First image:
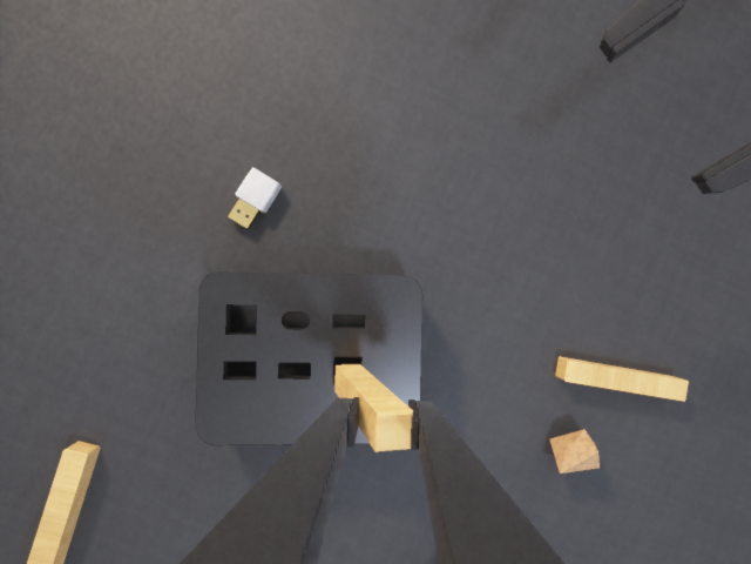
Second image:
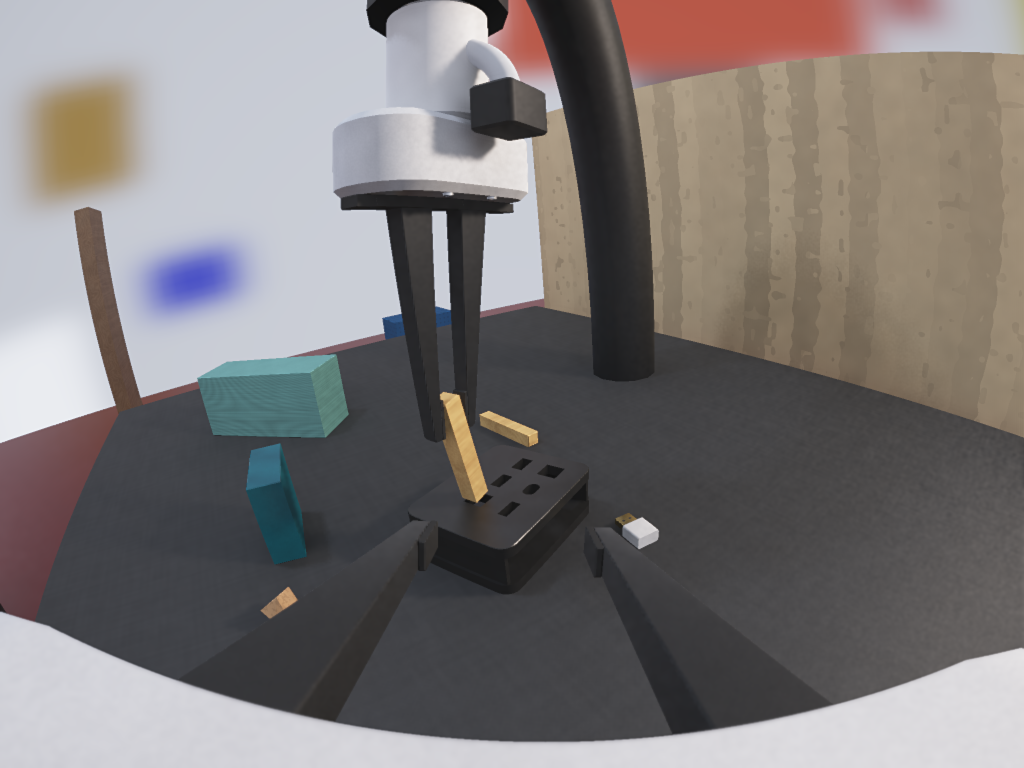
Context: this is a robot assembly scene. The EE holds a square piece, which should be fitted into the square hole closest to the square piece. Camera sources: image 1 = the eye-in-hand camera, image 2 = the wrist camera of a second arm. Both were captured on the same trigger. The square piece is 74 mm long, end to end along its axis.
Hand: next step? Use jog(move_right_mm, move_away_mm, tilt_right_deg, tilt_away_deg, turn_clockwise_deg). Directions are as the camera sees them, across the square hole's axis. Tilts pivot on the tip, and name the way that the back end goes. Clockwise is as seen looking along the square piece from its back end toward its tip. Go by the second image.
jog(1.7, -1.7, 8, 8, -1)
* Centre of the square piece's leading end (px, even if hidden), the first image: (347, 377)
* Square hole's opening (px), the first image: (347, 371)
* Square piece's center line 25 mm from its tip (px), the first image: (359, 390)
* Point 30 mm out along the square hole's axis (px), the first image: (348, 386)
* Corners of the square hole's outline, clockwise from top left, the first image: (334, 357), (361, 357), (360, 384), (333, 384)
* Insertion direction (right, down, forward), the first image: [-0.09, 0.01, 1.00]
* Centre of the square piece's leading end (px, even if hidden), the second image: (475, 495)
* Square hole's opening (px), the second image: (478, 498)
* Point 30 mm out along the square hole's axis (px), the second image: (473, 457)
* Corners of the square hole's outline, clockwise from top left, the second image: (464, 501), (476, 491), (492, 496), (480, 506)
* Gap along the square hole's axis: 2.2 mm
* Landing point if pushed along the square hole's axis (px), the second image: (475, 497)
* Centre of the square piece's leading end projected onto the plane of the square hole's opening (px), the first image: (347, 376)
